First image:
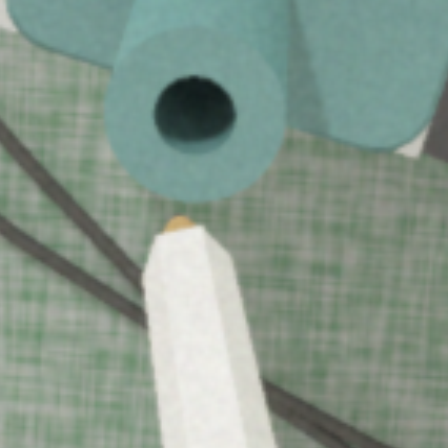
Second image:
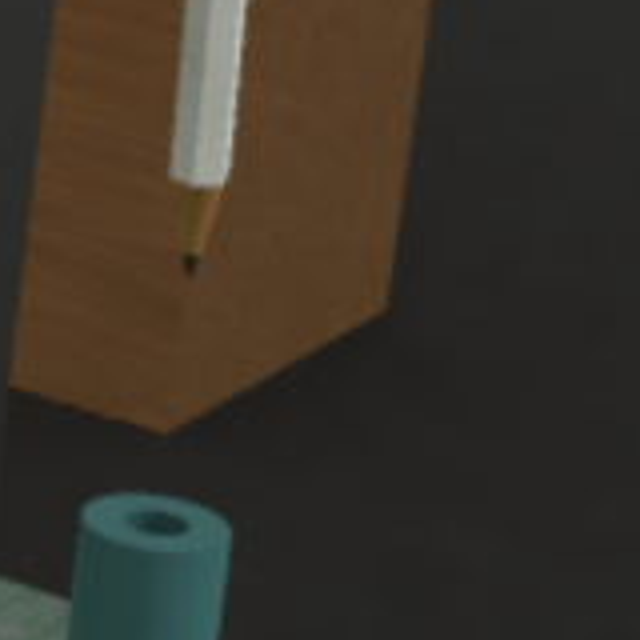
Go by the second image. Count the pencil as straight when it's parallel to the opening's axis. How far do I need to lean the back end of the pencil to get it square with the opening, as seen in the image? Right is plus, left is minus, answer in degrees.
2°
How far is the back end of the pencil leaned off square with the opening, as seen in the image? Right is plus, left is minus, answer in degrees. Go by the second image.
-2°
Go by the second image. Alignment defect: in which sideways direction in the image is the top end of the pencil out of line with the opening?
Left
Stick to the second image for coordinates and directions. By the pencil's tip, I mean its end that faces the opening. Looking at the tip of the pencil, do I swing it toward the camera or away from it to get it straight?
Toward
